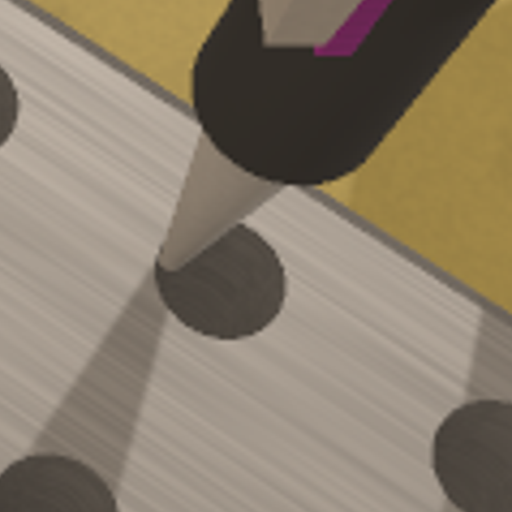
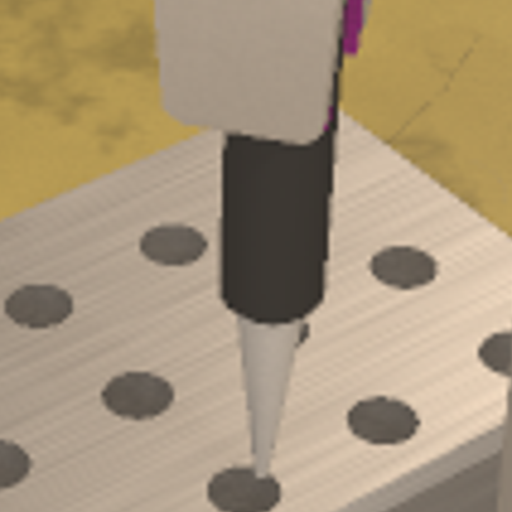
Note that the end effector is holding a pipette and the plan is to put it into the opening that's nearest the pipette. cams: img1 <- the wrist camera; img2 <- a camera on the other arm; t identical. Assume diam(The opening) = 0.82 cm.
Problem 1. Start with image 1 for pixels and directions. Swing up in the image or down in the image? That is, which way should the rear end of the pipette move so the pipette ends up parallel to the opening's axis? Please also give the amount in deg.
0°

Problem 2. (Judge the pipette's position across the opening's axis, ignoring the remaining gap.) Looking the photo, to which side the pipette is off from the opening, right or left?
Left

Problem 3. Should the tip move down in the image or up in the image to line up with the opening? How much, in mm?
1.2 mm down

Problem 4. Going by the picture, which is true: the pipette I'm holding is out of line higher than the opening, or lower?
higher
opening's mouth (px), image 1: (220, 278)
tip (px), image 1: (170, 259)
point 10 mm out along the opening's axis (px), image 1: (265, 218)
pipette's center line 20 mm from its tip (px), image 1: (261, 134)
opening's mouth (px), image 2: (244, 491)
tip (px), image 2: (261, 474)
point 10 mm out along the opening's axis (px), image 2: (247, 421)
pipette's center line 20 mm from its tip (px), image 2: (269, 330)
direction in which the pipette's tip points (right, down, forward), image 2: [0.00, 0.63, 0.77]
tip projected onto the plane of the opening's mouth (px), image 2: (261, 475)
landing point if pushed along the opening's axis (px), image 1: (170, 260)
